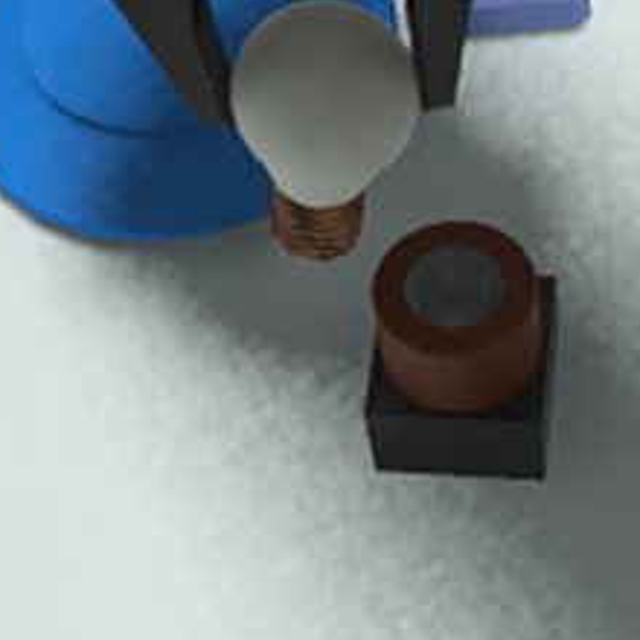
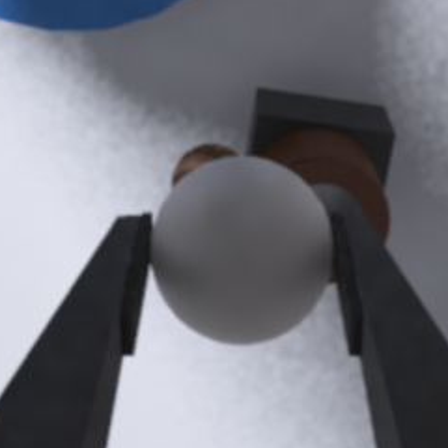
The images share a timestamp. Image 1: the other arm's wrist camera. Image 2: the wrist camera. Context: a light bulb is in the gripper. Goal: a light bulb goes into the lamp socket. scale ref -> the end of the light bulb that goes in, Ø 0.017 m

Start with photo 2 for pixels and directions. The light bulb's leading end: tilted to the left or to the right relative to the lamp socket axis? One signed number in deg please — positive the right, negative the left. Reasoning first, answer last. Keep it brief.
Leading end at [209, 179]
50 mm back along its center line: [257, 283]
If it were straight, that would be at [197, 297]
The difference has a component of 60.4 px to the right
At about 6.4 px/mm, that's 60.4 / 6.4 = 9.4 mm
Its back end leans asin(9.4 / 50) = 11° that way, so its leading end points to the left
Final answer: -11

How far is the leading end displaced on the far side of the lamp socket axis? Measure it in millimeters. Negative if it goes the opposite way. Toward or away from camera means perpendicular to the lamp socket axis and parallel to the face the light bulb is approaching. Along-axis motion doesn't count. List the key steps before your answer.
Photo 2: leading end at [209, 179], lamp socket at [322, 222]
Photo 1: leading end at [315, 228], lamp socket at [454, 286]
Let g be the gap along the axis, d the offset away from photo 2's camera, and s the offset to the right in photo 2
s ≈ -23.6 mm
In photo 2 it looks -13.5 mm out along the axis: 0.42 g + 0.9 d + 0.13 s = -13.5
In photo 1 it looks 13.8 mm out along the axis: 0.57 g - 0.82 d + 0.01 s = 13.8
Solving: g = 4.8 mm, d = -13.8 mm
Final answer: -13.8

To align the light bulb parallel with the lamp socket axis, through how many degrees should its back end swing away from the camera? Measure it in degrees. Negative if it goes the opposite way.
1
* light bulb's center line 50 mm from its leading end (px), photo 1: [330, 36]
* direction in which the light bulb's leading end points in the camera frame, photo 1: [-0.17, 0.57, 0.80]
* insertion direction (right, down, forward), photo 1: [0.01, 0.53, 0.85]
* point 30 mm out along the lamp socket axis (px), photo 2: [336, 289]
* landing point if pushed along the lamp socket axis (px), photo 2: [210, 171]
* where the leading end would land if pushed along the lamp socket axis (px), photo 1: [319, 243]
